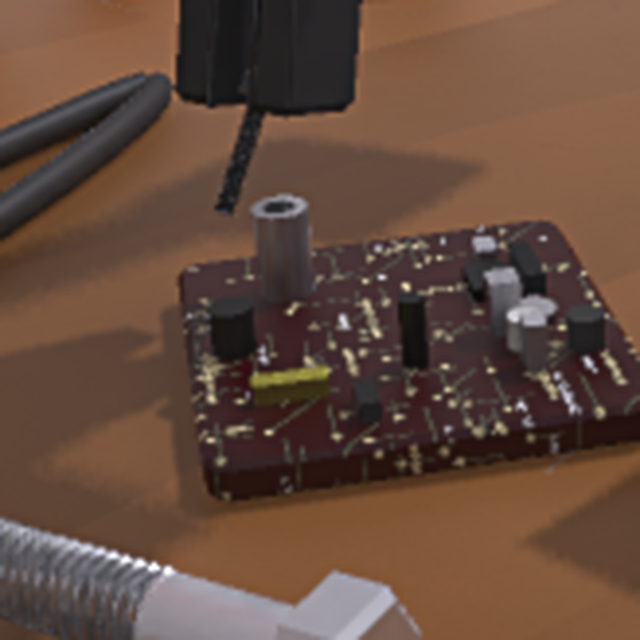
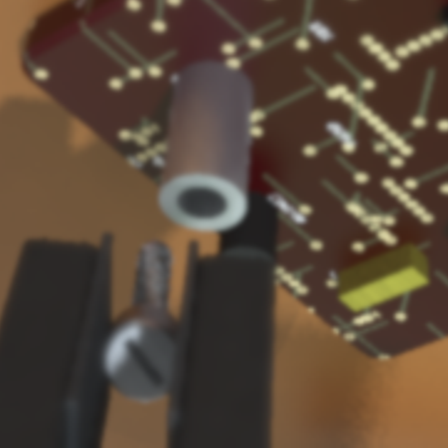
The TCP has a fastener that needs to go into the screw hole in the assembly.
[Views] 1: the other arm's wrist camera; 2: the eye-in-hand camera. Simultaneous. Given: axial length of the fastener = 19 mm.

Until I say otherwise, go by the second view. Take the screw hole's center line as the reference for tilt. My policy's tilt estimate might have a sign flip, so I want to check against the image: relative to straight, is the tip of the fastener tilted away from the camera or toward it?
The tip is tilted away from the camera.

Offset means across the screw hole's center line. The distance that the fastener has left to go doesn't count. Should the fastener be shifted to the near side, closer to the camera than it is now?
Yes

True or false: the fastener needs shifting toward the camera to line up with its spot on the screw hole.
True
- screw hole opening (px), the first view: [279, 207]
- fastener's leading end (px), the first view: [223, 214]
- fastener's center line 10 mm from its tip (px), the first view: [247, 139]
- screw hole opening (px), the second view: [202, 203]
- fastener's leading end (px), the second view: [155, 257]
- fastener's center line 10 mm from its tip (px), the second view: [149, 309]
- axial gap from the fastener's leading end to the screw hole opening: 0.9 mm
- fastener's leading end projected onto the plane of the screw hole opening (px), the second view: [156, 247]
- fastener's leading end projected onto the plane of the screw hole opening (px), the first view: [224, 221]

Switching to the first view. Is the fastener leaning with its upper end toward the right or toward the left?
Its upper end is leaning toward the right.

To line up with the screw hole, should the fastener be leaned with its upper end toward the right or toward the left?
Its upper end should be leaned toward the left.

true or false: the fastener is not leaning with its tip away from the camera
true
